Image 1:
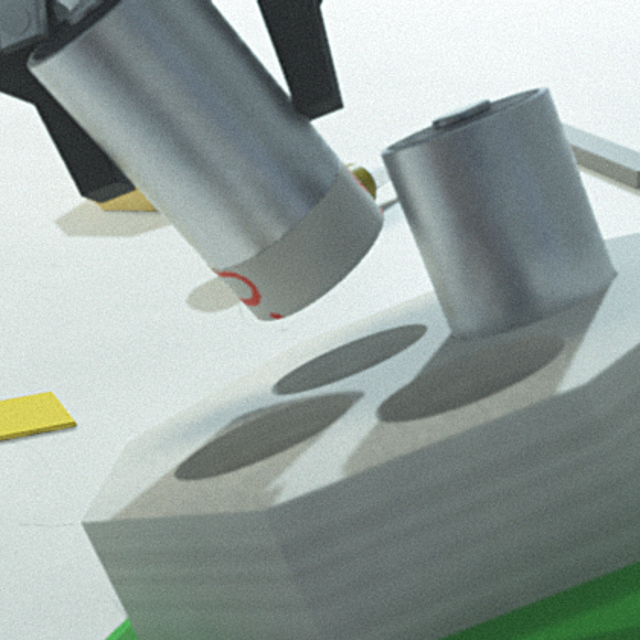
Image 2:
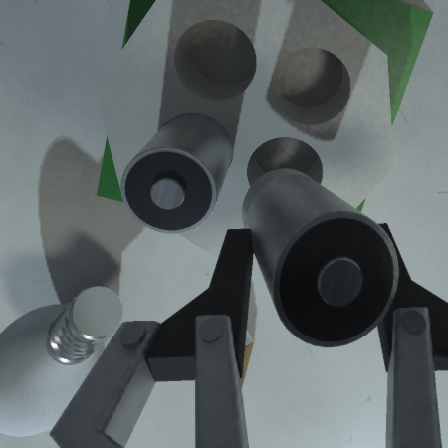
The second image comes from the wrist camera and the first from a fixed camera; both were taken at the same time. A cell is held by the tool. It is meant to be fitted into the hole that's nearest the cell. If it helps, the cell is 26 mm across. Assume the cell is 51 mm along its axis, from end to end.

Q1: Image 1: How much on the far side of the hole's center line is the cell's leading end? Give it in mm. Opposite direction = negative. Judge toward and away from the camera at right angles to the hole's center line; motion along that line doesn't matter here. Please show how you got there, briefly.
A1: Image 1: leading end at (319, 264), hole at (349, 358)
Image 2: leading end at (282, 209), hole at (284, 173)
Let g be the gap along the axis, d the offset away from image 1's camera, and s the offset to the right in image 1
s ≈ 1.5 mm
In image 1 it looks 15.3 mm out along the axis: 0.98 g + 0.19 d = 15.3
In image 2 it looks 11.4 mm out along the axis: 0.45 g + 0.86 d + 0.23 s = 11.4
Solving: g = 14.6 mm, d = 5.2 mm
=> 5.2

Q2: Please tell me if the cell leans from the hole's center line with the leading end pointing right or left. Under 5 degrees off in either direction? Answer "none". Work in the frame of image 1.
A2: right

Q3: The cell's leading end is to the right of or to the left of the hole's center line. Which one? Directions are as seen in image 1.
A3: right

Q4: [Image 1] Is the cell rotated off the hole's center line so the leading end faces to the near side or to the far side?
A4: far side

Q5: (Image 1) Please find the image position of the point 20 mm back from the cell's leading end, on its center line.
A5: (236, 167)

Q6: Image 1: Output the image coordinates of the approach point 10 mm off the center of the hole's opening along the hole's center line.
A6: (324, 299)

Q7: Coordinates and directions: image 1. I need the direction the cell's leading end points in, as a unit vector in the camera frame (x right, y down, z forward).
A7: [0.56, 0.66, 0.50]

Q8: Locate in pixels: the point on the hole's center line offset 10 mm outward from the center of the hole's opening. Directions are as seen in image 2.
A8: (284, 187)

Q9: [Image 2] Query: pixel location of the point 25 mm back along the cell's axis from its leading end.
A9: (304, 236)

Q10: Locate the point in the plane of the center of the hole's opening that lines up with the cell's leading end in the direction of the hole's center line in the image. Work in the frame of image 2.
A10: (284, 187)

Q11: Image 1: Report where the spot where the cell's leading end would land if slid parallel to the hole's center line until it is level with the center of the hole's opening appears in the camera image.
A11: (355, 349)
